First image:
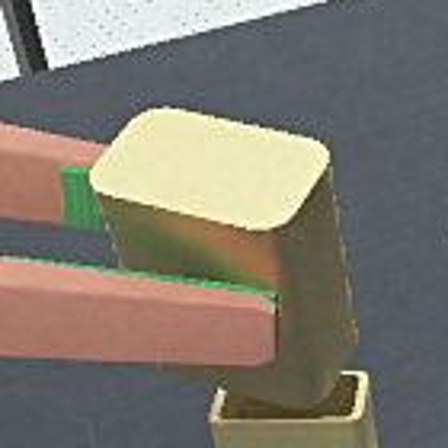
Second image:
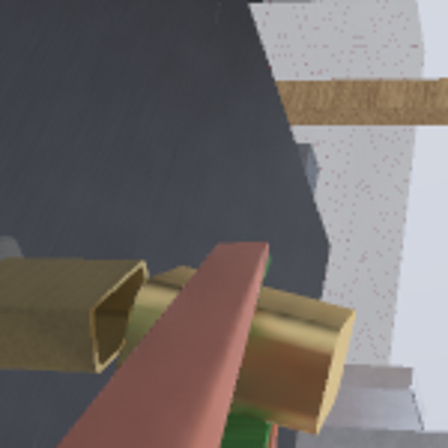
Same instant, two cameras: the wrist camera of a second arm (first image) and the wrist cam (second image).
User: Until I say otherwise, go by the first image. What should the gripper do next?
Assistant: Tilt the held workpiece's back end 2° to the right and 14° further from the camera, pivoting on its leading end. Turn it 18° anticlockwise, as seen from its back end. Move the held workpiece 2.6 mm to the right and 1.6 mm nearer to the camera. Then slide it straight on.
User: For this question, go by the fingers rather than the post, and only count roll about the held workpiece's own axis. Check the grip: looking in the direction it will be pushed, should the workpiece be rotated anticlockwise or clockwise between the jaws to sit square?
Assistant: It should be rotated anticlockwise between the jaws.
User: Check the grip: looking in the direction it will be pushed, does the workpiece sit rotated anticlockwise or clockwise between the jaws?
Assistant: It sits rotated clockwise between the jaws.
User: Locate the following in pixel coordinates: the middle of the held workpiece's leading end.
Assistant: [256, 349]
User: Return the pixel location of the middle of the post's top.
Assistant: [290, 396]
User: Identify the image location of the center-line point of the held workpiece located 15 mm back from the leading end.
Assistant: [230, 245]
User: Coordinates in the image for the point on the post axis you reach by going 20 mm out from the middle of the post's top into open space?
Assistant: [261, 232]
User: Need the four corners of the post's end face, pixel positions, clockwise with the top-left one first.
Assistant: [223, 373], [369, 370], [361, 420], [206, 423]
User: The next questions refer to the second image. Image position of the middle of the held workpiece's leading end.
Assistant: [152, 319]
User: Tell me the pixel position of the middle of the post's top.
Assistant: [122, 313]
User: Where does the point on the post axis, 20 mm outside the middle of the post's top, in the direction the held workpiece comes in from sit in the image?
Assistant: [266, 318]
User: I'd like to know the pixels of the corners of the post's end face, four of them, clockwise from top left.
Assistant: [88, 309], [145, 257], [151, 317], [96, 377]
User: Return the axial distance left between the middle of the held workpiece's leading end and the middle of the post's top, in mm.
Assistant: 5.6 mm
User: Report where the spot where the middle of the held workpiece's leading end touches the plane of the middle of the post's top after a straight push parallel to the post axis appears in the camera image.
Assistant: [111, 317]
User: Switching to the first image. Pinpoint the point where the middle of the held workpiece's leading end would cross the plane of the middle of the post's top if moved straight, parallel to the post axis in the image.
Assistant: [265, 392]
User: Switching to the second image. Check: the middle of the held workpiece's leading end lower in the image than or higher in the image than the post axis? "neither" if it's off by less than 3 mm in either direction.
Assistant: neither
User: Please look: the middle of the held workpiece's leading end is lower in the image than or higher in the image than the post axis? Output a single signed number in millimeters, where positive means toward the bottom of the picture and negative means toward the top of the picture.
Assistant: 0.6
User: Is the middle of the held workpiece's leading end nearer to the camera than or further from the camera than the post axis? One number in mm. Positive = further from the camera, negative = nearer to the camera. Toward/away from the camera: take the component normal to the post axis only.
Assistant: -3.0
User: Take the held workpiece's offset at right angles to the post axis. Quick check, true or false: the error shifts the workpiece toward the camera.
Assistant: True
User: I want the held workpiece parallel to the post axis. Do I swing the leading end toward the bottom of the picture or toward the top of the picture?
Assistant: down
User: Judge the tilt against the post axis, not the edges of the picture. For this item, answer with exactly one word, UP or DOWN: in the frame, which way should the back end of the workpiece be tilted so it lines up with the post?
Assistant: UP
